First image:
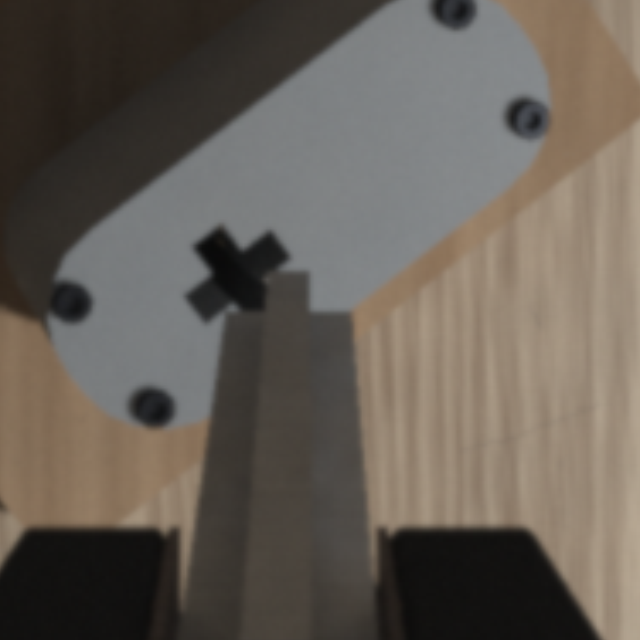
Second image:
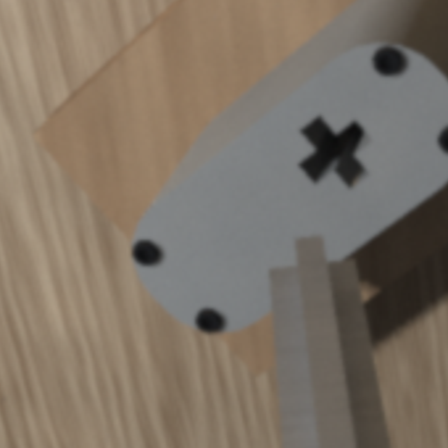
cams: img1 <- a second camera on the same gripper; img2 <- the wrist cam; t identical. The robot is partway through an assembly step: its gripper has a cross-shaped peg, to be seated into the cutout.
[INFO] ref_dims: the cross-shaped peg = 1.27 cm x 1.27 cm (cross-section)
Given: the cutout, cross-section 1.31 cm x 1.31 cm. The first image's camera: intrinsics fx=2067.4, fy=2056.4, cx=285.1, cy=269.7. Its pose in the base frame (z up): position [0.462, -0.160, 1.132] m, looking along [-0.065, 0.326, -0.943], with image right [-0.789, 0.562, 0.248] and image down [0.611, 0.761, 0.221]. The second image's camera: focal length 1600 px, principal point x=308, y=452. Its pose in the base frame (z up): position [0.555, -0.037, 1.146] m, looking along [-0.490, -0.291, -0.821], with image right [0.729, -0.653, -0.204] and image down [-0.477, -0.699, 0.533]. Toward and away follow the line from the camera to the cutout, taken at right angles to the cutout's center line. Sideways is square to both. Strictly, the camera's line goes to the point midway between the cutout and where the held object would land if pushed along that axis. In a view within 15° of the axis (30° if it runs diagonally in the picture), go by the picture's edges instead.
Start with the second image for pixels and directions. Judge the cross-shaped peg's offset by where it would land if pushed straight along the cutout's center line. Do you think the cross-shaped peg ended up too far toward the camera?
No
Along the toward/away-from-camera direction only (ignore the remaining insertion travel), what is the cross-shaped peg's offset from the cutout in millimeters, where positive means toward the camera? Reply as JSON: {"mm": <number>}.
{"mm": -1}
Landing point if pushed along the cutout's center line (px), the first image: x=206, y=248
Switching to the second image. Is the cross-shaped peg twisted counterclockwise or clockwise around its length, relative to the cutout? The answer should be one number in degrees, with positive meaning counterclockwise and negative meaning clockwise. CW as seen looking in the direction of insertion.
-36
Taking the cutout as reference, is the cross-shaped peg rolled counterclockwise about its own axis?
No
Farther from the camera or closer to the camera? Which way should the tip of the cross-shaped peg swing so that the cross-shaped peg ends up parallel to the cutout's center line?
Closer
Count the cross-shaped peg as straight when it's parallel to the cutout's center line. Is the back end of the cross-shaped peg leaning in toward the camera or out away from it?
toward
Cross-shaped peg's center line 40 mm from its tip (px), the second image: x=330, y=404
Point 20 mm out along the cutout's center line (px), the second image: x=310, y=201
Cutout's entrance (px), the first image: x=238, y=276
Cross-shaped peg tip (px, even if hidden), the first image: x=288, y=329
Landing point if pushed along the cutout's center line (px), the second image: x=359, y=172
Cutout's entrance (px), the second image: x=335, y=152
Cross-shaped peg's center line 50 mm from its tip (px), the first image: x=283, y=507
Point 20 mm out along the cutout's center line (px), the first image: x=279, y=317
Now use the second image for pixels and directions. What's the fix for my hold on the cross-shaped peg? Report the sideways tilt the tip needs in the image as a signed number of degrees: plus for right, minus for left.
12°
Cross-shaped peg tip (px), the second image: x=312, y=274
